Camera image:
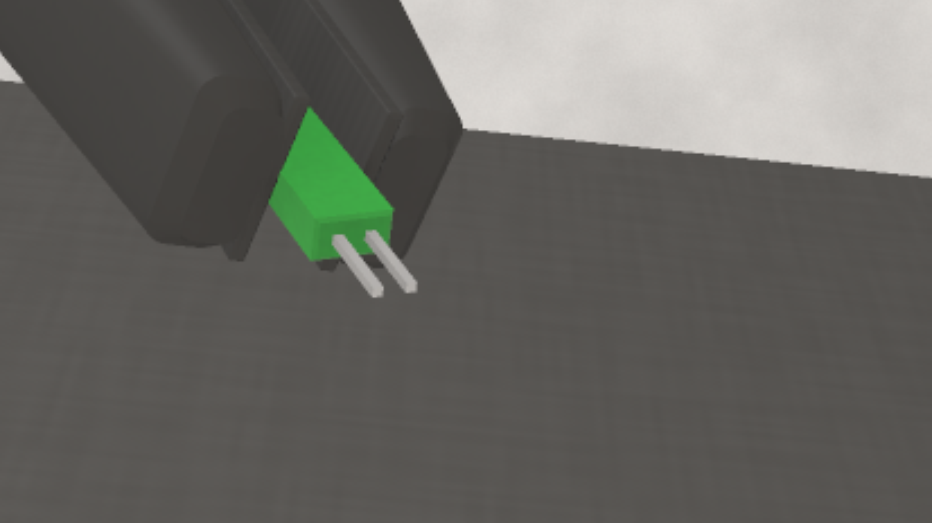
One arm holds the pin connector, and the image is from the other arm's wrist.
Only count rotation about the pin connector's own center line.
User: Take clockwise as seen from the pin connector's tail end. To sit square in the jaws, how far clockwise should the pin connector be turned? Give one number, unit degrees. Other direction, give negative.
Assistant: -15
